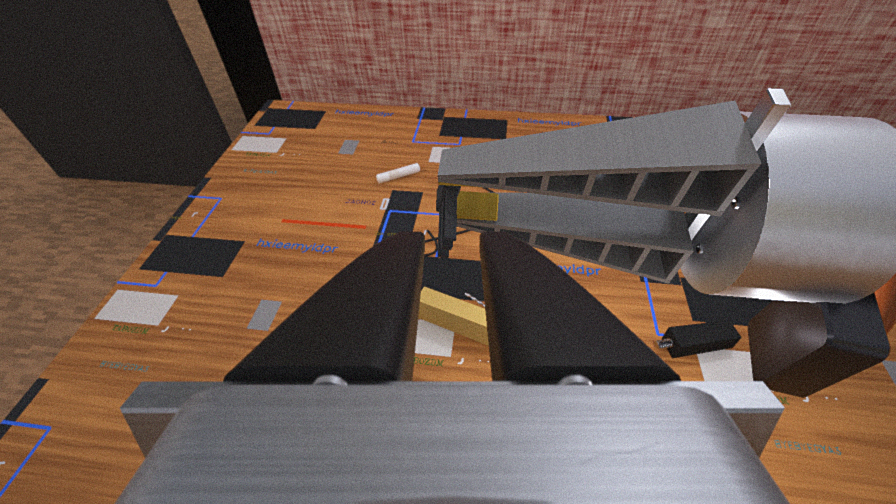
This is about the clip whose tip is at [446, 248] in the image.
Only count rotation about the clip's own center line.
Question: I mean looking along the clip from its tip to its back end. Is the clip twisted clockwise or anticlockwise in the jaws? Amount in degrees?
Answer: Clockwise, 15 degrees
